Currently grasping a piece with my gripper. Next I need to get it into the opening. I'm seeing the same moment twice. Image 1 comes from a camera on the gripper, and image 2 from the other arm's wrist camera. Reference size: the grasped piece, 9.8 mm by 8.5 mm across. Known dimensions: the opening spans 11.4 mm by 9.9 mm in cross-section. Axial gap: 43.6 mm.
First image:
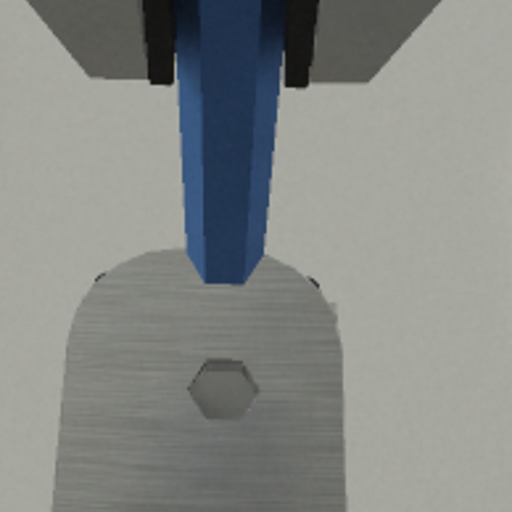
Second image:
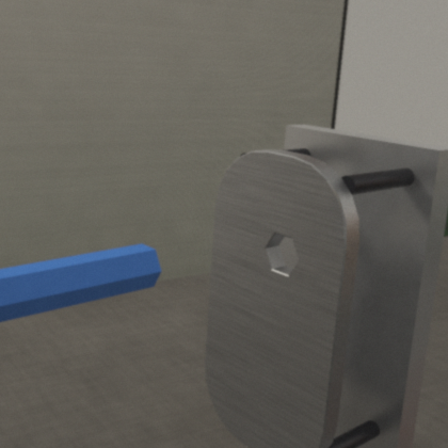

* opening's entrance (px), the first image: (224, 389)
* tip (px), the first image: (225, 253)
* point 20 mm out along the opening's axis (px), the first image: (225, 348)
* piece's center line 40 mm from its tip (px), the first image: (229, 71)
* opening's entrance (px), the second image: (281, 254)
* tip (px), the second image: (147, 265)
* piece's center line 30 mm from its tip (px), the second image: (23, 290)
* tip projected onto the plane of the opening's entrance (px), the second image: (281, 237)
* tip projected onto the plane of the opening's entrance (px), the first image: (222, 364)
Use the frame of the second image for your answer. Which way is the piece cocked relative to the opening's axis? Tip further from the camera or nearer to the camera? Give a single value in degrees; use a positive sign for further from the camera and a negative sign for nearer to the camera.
0
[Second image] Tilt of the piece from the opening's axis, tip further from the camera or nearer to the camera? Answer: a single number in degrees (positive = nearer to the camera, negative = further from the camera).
0
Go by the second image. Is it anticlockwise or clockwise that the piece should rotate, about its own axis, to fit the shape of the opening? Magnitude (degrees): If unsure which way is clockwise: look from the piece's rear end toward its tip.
0°
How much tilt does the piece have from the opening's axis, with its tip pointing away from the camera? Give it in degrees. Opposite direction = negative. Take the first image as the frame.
0
